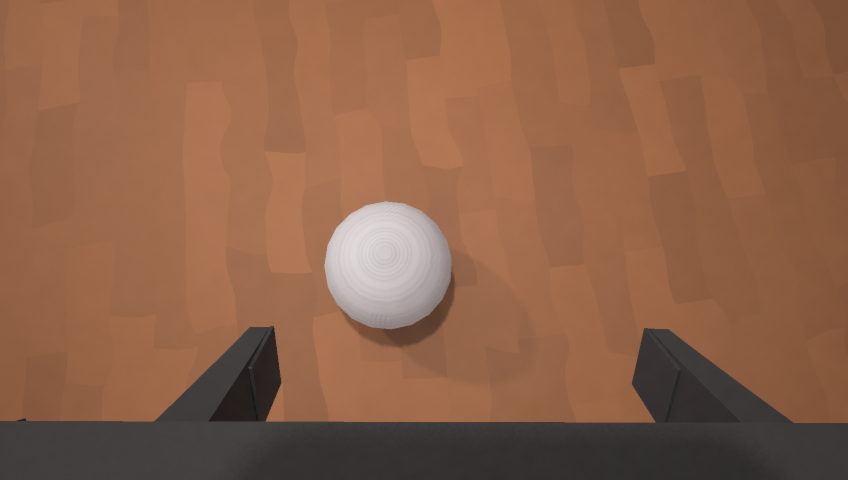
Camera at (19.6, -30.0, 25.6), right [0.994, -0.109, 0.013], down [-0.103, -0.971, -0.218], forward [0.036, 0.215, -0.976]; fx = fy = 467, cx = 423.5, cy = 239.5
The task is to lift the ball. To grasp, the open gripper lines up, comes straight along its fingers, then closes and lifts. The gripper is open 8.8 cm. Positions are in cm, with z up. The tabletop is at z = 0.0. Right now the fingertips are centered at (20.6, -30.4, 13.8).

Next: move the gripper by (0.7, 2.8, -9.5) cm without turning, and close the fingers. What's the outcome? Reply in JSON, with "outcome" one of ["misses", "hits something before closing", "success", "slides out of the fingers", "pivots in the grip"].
{"outcome": "hits something before closing"}
